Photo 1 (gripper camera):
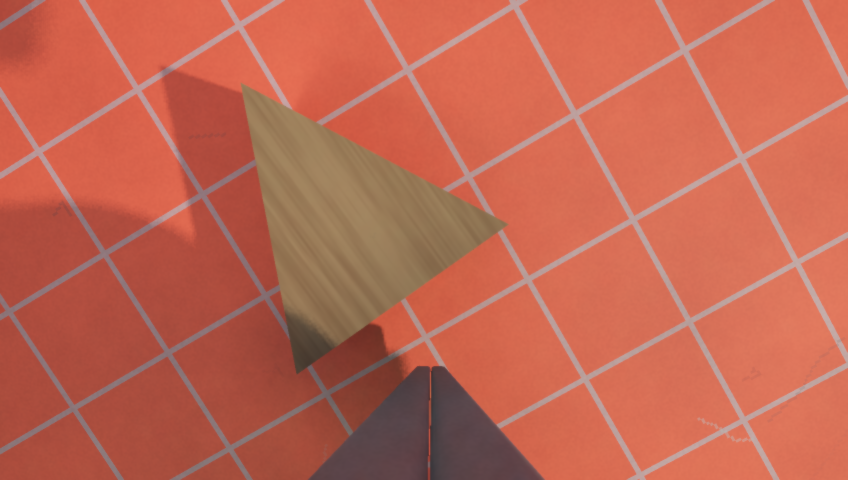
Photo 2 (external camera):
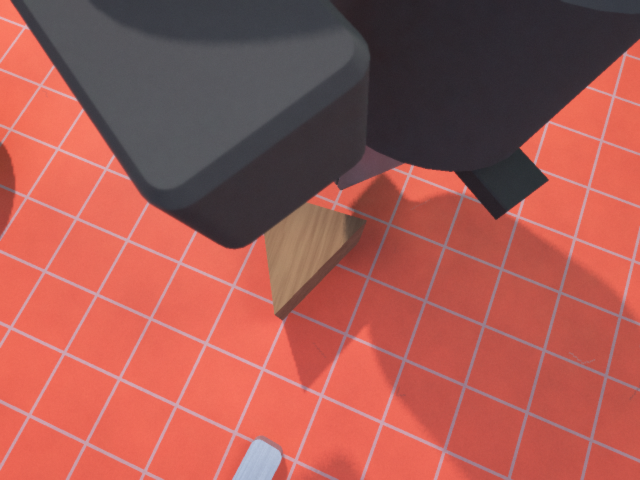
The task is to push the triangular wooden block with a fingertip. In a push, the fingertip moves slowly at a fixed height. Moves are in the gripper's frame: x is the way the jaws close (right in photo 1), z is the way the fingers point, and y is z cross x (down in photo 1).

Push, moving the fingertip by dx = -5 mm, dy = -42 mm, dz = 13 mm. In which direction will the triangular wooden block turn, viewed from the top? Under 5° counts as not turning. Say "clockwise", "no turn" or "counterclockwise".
counterclockwise

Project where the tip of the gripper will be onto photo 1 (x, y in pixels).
(409, 185)

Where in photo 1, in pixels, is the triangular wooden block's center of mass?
(362, 222)

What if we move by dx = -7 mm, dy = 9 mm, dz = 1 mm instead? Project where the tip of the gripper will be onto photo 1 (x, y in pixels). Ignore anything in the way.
(397, 428)

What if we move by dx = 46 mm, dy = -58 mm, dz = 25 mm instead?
(654, 100)
